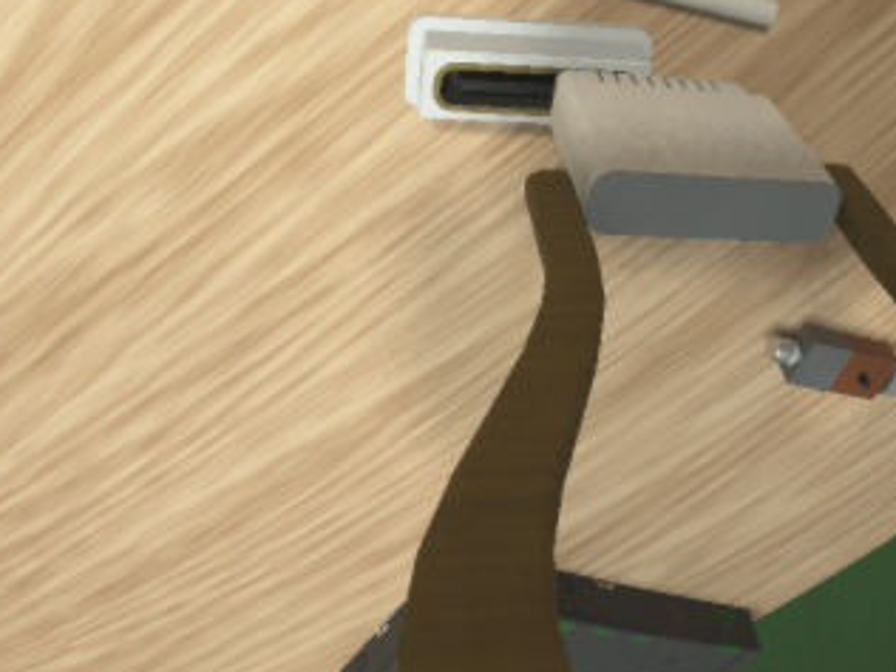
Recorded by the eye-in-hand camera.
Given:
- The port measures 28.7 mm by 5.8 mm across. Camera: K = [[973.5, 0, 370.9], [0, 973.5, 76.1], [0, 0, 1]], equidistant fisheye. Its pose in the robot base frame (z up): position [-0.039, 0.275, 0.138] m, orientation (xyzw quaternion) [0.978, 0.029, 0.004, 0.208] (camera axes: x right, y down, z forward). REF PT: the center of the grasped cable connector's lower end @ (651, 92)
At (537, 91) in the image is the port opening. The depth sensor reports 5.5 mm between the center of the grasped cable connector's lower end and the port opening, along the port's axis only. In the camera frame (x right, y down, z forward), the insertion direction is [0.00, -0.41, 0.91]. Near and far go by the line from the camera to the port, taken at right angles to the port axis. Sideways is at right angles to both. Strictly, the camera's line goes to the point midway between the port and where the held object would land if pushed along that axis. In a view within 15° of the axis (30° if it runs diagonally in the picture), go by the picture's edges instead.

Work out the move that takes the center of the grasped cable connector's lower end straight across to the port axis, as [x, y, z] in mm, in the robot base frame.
[-15.3, -3.2, 0.0]
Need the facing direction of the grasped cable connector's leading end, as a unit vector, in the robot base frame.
[0.01, -0.02, -1.00]
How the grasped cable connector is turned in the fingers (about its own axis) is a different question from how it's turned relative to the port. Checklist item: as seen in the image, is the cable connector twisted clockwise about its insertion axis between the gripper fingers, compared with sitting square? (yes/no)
Yes
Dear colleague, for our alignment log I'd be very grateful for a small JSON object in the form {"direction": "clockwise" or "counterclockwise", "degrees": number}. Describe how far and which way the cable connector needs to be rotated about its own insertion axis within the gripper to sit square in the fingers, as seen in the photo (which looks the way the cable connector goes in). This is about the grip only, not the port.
{"direction": "counterclockwise", "degrees": 4}
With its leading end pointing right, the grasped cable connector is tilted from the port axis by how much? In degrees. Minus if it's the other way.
0
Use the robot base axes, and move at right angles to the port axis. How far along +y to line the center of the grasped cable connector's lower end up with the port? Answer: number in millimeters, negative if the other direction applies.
-3.2
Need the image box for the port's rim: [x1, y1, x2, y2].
[440, 69, 631, 112]
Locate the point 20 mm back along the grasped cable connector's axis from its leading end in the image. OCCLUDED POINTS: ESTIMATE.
(689, 158)
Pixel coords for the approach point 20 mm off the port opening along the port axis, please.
(561, 157)
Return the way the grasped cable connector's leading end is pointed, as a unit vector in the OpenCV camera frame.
[0.01, -0.39, 0.92]
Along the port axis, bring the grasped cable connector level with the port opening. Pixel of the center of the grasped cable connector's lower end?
(641, 77)
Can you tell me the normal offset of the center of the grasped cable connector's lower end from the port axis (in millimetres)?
15.7
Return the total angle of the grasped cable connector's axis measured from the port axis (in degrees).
1
